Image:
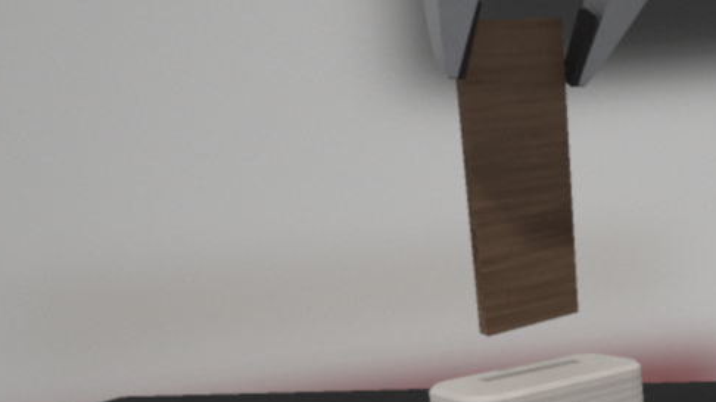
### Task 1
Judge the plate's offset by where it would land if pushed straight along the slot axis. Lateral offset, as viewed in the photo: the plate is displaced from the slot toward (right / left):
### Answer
Right
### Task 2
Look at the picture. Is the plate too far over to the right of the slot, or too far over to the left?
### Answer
right
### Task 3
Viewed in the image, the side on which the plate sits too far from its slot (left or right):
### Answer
Right
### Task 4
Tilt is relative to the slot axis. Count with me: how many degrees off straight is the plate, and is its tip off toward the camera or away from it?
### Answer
11 degrees, away from the camera.
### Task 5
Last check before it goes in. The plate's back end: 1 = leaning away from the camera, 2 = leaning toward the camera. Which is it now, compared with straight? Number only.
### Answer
2
